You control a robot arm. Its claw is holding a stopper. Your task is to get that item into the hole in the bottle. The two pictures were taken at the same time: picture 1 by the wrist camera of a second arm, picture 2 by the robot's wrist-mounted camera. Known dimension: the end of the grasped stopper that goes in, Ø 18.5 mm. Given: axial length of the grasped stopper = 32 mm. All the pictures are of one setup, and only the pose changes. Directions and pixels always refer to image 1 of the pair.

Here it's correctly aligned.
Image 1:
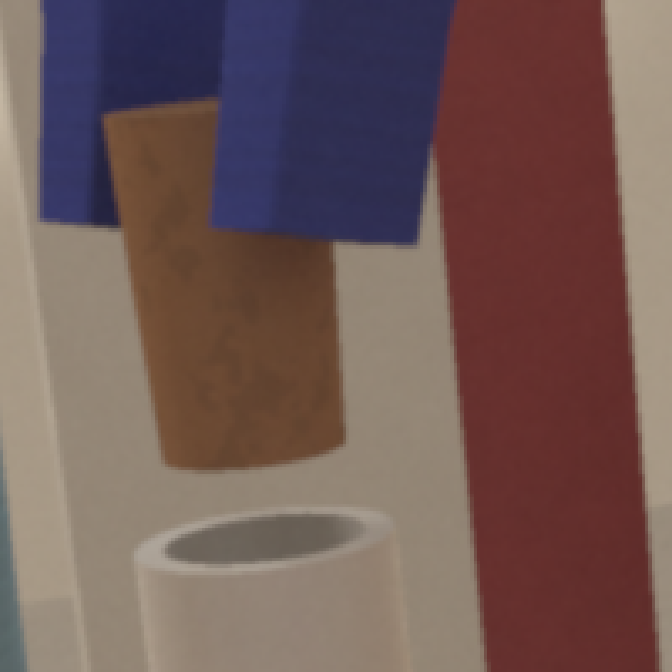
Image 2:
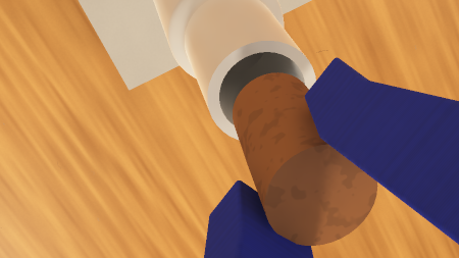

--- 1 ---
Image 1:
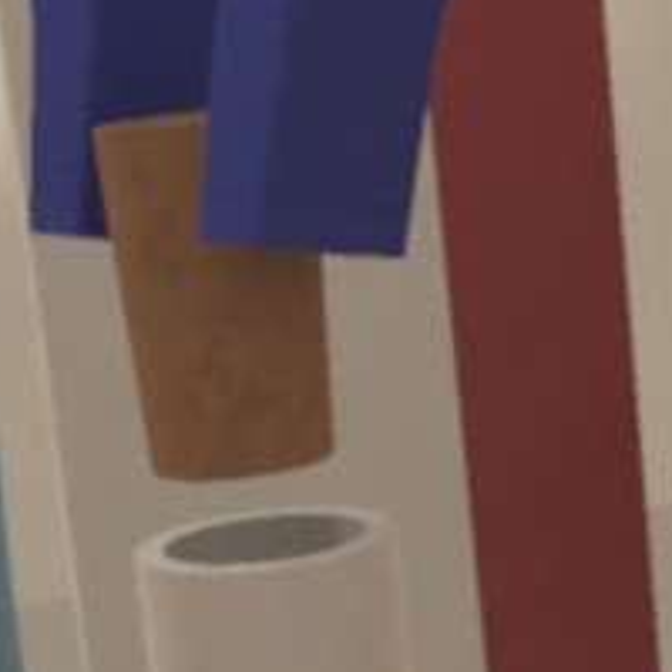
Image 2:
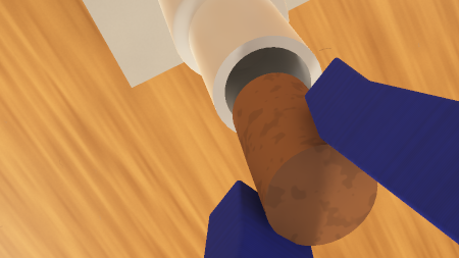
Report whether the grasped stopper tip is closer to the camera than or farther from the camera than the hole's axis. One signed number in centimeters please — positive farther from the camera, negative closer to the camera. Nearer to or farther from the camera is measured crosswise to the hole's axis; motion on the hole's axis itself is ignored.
0.14
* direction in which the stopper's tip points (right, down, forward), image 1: [0.10, 0.97, 0.22]

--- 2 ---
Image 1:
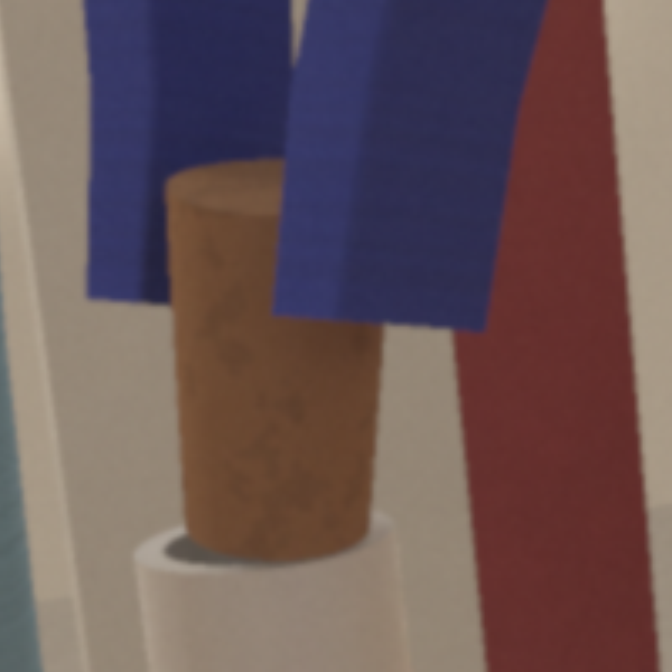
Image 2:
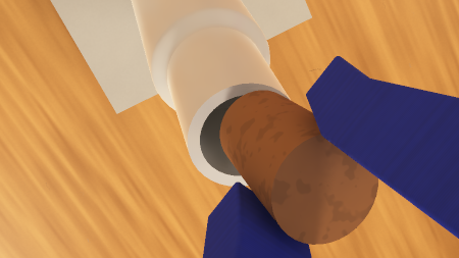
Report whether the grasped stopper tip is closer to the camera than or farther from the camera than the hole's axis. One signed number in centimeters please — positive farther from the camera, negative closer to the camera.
-0.31
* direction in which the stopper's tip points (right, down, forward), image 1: [-0.03, 0.93, 0.37]

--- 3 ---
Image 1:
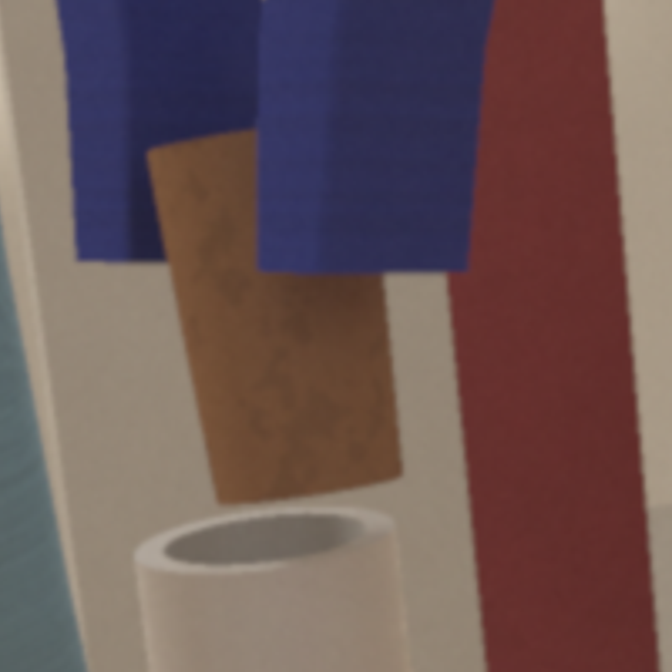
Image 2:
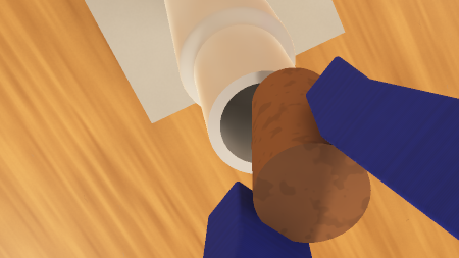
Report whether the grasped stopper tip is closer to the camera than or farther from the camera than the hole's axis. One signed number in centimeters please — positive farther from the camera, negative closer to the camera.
-0.67
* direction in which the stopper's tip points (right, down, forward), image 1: [0.14, 0.99, 0.09]

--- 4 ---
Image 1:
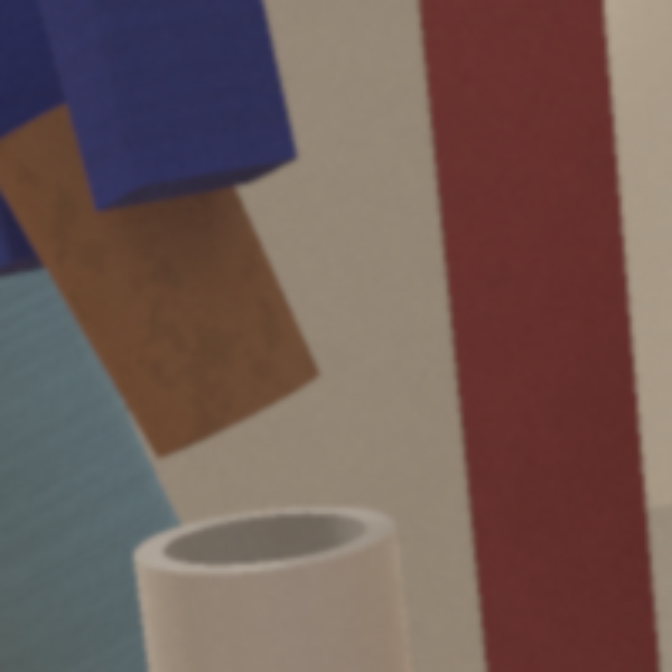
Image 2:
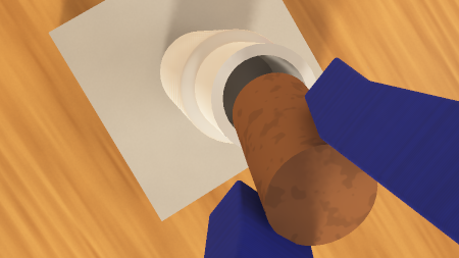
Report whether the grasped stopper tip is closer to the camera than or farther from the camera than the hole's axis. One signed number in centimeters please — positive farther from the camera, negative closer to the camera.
0.15
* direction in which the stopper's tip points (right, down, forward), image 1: [0.45, 0.88, 0.14]

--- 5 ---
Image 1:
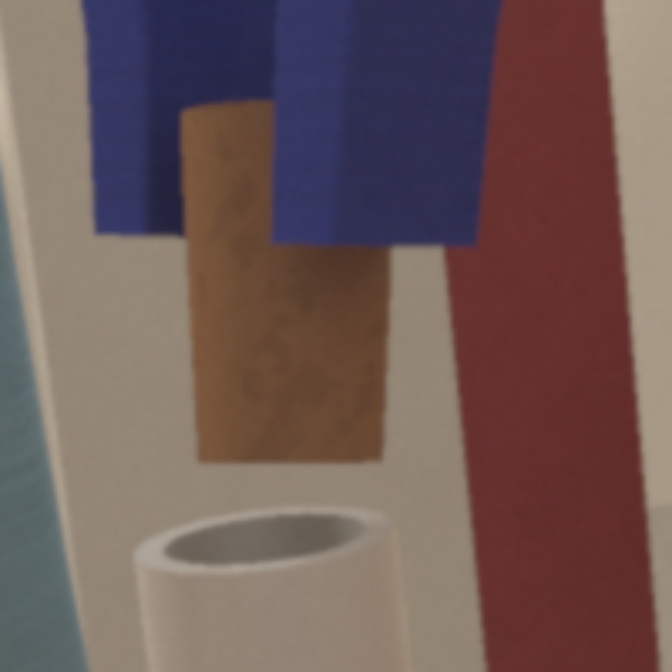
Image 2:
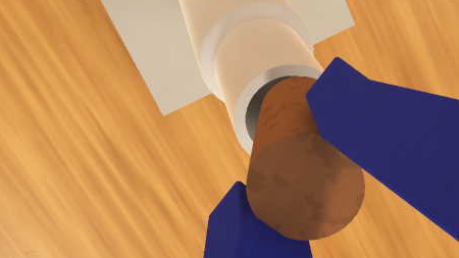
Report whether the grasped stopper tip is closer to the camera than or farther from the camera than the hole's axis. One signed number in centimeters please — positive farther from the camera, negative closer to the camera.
-0.20
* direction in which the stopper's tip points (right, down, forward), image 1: [0.00, 1.00, 0.02]
